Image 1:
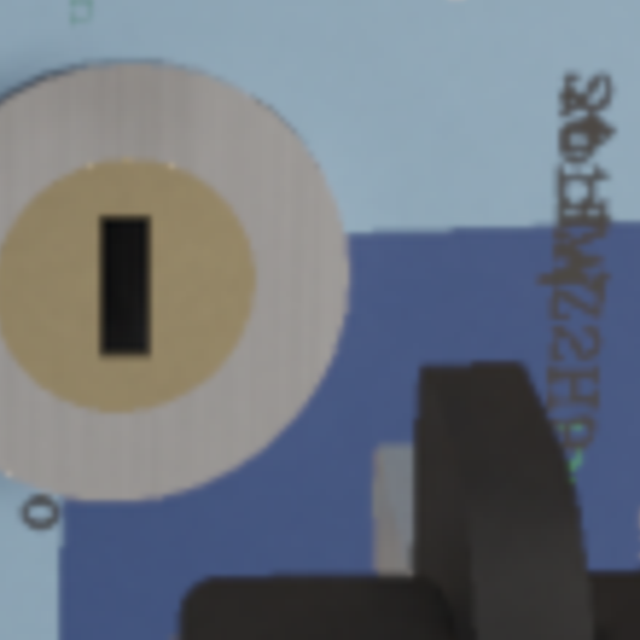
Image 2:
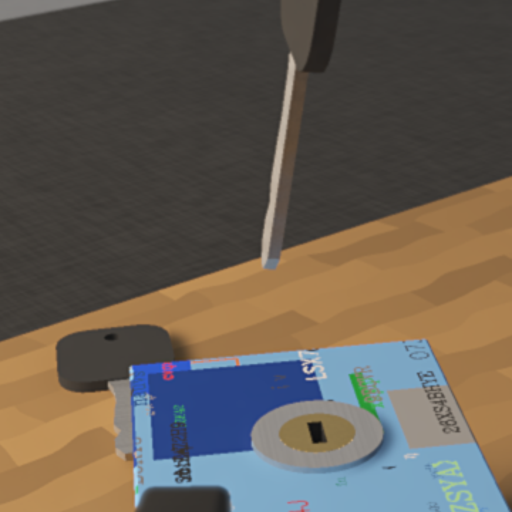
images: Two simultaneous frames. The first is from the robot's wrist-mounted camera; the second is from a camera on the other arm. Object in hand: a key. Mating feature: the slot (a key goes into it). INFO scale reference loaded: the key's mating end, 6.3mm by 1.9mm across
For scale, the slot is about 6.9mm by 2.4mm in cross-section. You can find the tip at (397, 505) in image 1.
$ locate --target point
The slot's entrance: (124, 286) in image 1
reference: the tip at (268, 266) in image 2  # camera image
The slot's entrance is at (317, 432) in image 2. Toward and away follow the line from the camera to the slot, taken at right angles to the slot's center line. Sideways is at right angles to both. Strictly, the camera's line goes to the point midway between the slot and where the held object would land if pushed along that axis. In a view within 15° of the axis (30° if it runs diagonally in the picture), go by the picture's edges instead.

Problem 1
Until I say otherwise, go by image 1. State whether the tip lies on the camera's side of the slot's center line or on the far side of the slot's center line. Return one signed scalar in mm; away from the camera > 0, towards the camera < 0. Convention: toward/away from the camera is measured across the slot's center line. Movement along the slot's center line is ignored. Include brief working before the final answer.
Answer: Image 1: tip at (397, 505), slot at (124, 286)
Image 2: tip at (268, 266), slot at (317, 432)
Let g be the gap along the axis, d the offset away from image 1's camera, and s the offset to the right in image 1
s ≈ 5.5 mm
In image 1 it looks 12.7 mm out along the axis: 0.33 g + 0.94 d - 0.04 s = 12.7
In image 2 it looks 25.1 mm out along the axis: 0.86 g + 0.41 d - 0.3 s = 25.1
Solving: g = 29.5 mm, d = 3.4 mm
=> 3.4
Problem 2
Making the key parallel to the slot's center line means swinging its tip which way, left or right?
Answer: Left
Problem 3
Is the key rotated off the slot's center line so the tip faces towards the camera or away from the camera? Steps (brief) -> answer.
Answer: If it were straight, the key would be seen about 24° from end-on
It's seen about 14° from end-on
Its tail end leans 24 - 14 = 10° towards the camera, so its tip points away from the camera
=> Away
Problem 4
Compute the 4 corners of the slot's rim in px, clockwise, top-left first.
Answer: (99, 216), (151, 214), (149, 356), (98, 358)
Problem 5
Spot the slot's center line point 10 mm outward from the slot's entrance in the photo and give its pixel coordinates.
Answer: (159, 353)
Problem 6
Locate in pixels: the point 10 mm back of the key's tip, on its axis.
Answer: (412, 567)
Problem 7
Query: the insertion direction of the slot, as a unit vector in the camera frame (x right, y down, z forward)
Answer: [-0.17, -0.31, 0.93]
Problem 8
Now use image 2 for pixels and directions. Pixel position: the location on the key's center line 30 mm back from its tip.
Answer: (296, 73)
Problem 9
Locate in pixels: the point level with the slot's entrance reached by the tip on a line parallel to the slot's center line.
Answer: (277, 435)
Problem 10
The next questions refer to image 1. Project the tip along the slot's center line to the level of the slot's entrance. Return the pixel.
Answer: (261, 288)
